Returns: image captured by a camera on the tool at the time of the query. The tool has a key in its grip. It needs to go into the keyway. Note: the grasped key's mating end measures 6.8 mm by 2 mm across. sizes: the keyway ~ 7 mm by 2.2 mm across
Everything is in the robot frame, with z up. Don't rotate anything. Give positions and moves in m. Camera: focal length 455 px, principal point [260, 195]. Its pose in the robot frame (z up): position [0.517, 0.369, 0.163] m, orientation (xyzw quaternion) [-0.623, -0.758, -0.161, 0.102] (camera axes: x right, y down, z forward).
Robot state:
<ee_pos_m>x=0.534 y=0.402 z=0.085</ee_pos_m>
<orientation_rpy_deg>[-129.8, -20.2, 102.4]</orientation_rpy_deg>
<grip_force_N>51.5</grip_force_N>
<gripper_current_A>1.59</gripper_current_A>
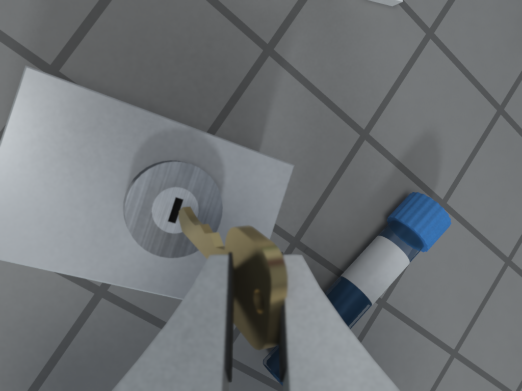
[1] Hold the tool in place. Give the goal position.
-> x=0.534 y=0.402 z=0.085
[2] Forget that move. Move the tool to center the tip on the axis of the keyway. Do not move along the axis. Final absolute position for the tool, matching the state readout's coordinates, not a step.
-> x=0.534 y=0.401 z=0.085
